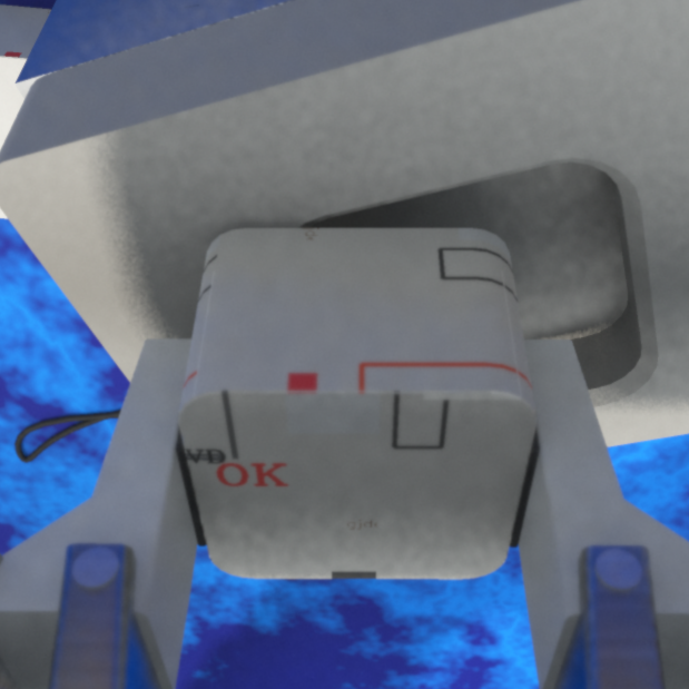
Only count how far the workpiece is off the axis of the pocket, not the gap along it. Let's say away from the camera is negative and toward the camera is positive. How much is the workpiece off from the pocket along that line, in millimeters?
-1 mm

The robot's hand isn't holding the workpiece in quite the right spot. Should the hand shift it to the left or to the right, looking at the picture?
It should shift it to the right.

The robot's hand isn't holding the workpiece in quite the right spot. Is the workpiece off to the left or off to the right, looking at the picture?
It's off to the left.

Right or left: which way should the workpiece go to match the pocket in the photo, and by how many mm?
Right, 17 mm

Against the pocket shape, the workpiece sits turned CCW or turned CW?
CW
